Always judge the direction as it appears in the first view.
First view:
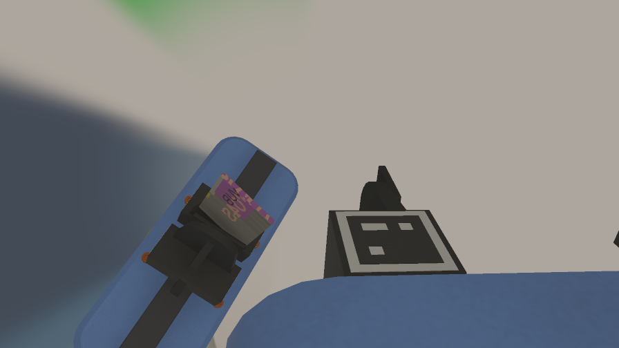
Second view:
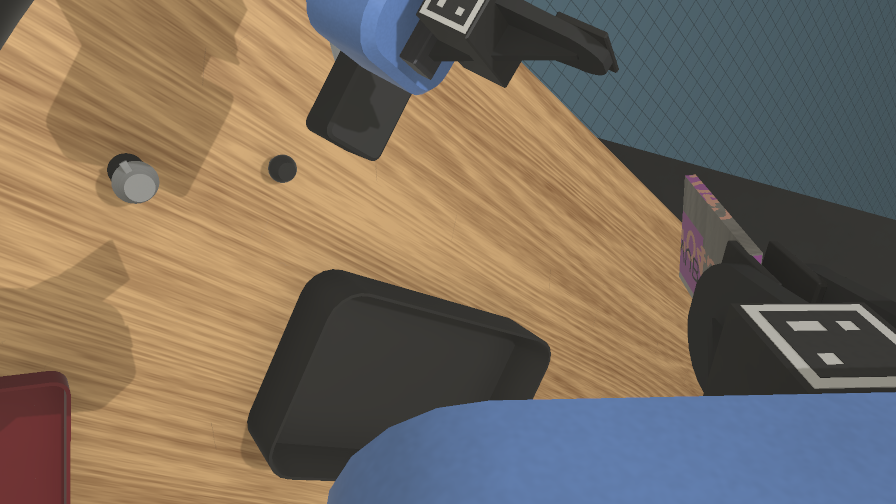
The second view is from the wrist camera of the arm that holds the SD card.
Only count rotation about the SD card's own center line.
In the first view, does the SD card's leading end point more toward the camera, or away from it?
toward

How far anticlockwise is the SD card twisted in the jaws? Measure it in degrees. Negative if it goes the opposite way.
-10
